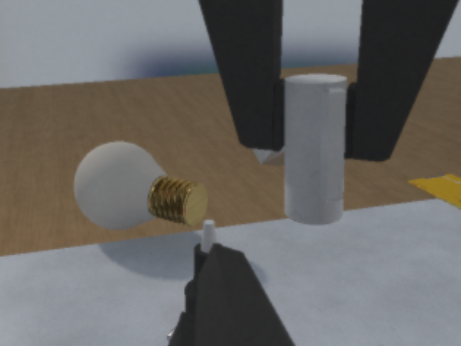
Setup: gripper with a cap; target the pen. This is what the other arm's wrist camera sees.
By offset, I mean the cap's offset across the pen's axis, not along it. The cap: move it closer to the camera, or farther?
Farther
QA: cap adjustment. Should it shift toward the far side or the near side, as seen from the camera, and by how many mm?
Far side, 5 mm
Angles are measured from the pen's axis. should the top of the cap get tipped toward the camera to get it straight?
yes
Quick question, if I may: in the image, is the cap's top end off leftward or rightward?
It is off 2° leftward.
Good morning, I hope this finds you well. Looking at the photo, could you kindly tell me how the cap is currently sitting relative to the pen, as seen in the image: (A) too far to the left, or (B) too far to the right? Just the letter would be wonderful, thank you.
B
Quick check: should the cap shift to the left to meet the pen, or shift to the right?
It should shift to the left.
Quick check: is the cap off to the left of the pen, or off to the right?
It's off to the right.
